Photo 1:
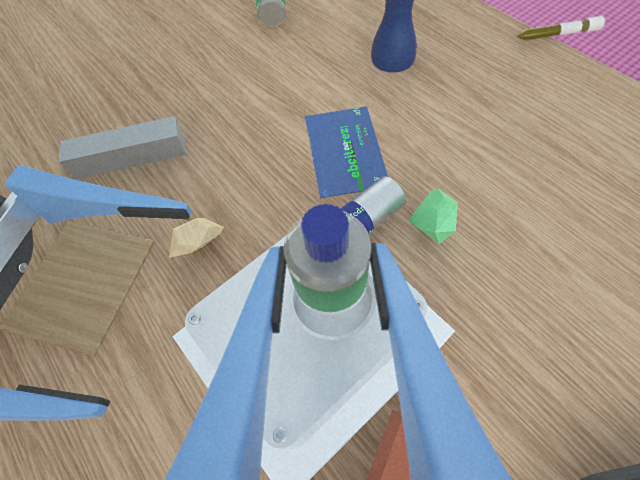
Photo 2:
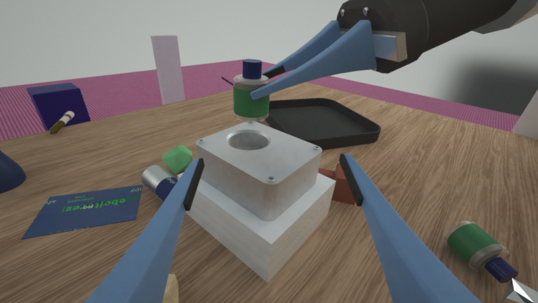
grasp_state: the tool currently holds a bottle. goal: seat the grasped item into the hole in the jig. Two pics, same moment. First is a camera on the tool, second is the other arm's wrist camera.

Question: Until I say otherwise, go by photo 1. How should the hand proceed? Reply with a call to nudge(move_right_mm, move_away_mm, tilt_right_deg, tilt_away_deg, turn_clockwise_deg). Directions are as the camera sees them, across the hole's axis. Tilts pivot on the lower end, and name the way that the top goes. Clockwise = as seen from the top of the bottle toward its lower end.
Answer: nudge(0.1, 1.8, 0, 0, 0)
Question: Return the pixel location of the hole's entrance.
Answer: [332, 295]
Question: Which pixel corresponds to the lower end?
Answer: [330, 281]
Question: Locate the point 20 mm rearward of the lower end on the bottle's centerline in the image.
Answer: [328, 259]
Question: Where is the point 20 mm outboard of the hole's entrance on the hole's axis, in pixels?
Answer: [330, 277]
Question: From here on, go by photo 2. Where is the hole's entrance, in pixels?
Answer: [248, 139]
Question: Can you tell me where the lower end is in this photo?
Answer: [251, 116]
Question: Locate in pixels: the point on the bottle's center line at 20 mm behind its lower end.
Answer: [251, 93]
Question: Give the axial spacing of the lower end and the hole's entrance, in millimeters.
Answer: 21.0
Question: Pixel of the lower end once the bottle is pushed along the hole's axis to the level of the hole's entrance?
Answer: [250, 139]
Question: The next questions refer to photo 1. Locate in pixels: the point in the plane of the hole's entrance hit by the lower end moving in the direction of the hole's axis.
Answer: [332, 299]
